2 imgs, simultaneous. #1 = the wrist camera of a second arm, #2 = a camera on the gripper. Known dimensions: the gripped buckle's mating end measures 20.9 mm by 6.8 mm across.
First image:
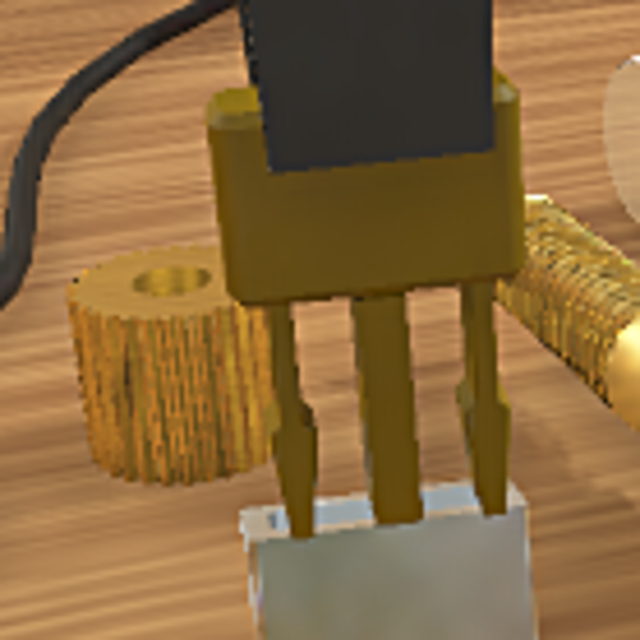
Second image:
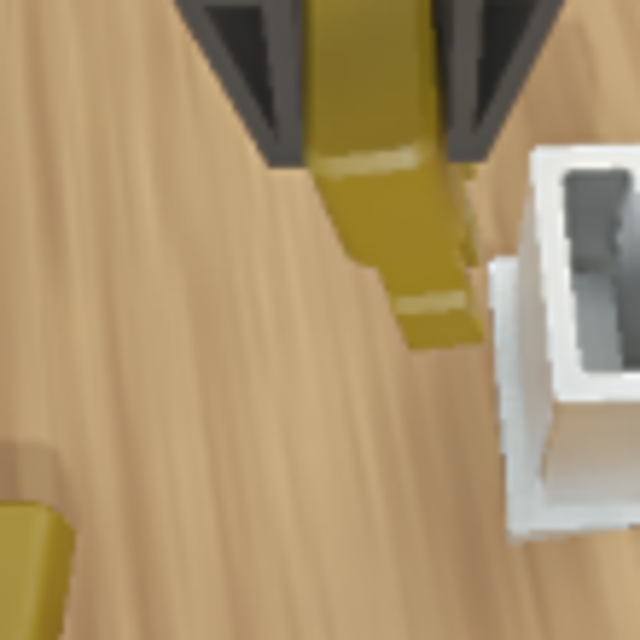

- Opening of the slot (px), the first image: (381, 507)
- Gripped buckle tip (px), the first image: (395, 510)
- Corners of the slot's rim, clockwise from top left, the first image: (266, 512), (485, 483), (499, 501), (272, 531)
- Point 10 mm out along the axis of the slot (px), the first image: (370, 403)
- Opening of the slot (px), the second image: (608, 267)
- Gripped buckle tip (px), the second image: (443, 253)
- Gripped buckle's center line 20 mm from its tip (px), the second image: (404, 140)
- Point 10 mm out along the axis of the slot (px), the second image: (621, 214)
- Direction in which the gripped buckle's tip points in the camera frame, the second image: [0.21, 0.56, 0.80]
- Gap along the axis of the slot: 3.5 mm
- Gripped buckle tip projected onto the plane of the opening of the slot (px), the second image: (441, 272)
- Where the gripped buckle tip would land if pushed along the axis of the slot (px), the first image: (399, 549)
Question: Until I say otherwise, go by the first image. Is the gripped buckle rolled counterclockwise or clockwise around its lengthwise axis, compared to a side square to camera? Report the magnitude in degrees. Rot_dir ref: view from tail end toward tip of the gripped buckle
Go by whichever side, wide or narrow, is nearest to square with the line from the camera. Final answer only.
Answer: 5.3° counterclockwise
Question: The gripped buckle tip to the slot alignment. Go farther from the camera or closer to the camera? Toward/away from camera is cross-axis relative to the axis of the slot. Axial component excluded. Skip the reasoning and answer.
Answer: Farther
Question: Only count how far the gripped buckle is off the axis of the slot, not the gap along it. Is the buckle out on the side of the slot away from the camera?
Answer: No
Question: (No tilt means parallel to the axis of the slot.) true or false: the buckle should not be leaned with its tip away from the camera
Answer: true
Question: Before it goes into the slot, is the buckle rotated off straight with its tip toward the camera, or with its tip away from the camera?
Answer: It's rotated with its tip away from the camera.
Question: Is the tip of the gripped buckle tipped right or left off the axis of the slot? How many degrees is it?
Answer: 1.0° left
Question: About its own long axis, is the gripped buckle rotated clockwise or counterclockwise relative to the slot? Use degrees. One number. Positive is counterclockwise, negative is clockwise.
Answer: -1.2
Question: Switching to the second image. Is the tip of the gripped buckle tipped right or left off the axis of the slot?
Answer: Right
